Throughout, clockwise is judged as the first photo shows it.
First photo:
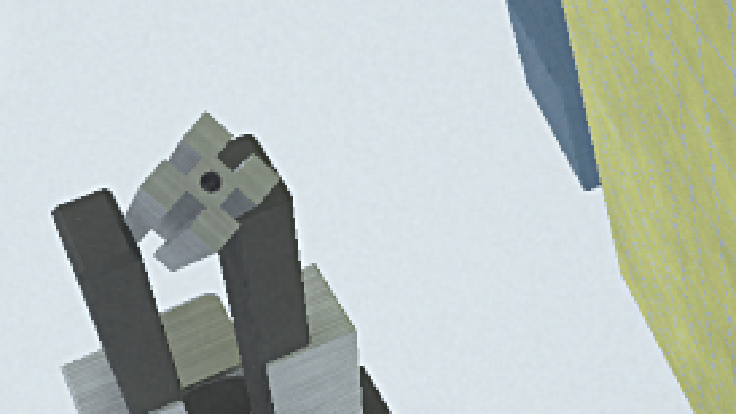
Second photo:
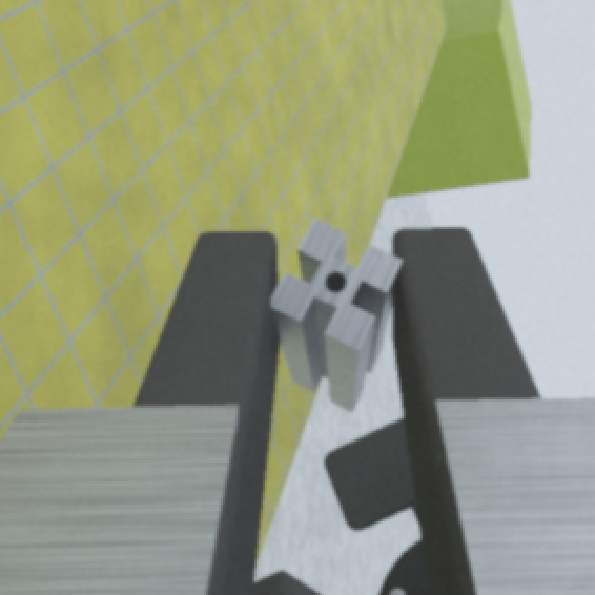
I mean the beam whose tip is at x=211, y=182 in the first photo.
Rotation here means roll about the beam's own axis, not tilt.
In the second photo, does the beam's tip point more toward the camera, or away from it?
away
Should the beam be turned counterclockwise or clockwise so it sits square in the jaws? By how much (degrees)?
clockwise, 28°
